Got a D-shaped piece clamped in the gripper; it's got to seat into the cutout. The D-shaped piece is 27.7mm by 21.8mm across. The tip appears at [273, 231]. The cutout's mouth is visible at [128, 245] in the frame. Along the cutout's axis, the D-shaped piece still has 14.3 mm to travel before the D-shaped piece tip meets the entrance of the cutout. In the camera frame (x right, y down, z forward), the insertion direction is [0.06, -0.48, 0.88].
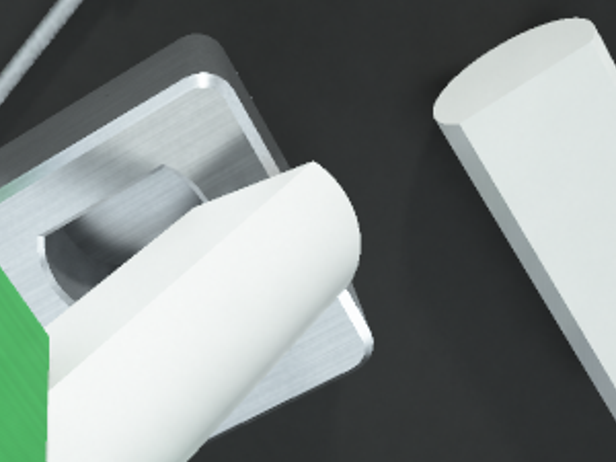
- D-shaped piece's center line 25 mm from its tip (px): [193, 304]
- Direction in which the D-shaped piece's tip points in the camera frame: [0.56, -0.49, 0.67]
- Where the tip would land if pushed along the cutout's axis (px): [265, 199]
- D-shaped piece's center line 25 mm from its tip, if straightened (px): [291, 300]
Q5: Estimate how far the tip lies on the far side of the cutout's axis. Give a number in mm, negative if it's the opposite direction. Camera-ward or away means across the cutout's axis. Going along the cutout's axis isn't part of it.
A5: -5.2
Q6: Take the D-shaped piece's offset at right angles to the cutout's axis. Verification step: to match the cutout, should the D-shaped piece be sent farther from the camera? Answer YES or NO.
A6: YES
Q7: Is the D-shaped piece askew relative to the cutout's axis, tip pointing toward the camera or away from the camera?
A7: Toward
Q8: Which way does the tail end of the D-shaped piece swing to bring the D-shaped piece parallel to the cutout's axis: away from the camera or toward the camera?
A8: Toward
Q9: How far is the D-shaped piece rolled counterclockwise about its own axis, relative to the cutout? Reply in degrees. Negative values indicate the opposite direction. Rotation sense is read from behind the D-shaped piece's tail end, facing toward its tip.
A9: 0
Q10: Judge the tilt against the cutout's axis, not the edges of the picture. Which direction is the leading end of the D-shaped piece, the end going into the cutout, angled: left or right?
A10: right
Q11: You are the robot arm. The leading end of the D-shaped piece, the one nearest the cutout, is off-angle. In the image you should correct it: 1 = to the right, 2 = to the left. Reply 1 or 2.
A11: 2
